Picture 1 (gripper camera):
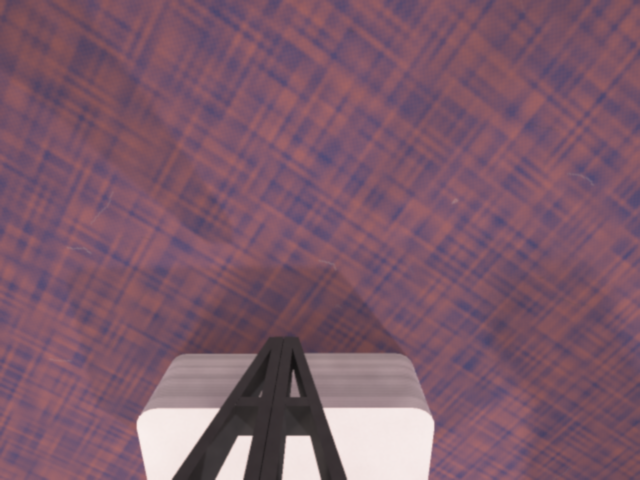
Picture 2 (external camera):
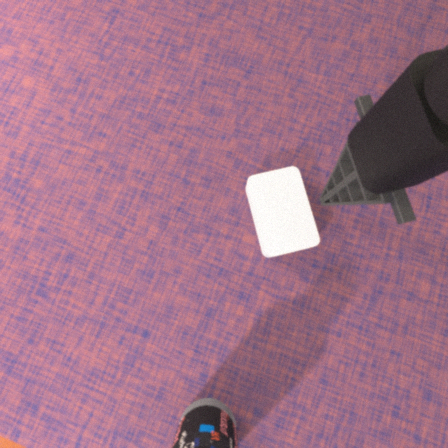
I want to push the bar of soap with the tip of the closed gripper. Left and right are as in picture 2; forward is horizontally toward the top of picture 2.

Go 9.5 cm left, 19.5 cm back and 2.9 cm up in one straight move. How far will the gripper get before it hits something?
About 2.2 cm
